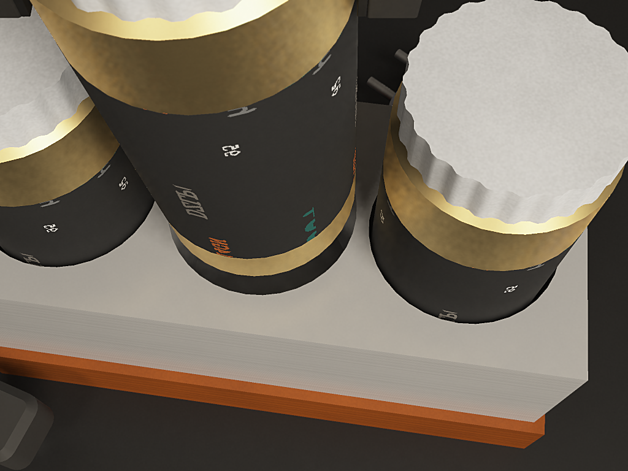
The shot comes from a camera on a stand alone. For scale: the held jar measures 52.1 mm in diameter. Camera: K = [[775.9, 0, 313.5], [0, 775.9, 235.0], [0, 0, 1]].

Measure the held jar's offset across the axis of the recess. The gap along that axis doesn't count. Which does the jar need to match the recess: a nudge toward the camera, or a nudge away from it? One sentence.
It needs a nudge away from the camera.
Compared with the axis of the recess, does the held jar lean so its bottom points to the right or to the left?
Right
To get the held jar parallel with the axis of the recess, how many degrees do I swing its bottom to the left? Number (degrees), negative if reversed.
3
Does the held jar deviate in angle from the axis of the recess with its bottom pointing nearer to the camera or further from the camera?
Further
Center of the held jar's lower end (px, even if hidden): (260, 186)
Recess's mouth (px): (262, 206)
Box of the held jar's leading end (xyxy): [173, 109, 347, 270]
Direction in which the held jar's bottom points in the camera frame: [0.05, 0.34, 0.94]
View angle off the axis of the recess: 27°
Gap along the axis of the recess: 0.014 m
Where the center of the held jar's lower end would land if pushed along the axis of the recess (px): (263, 209)
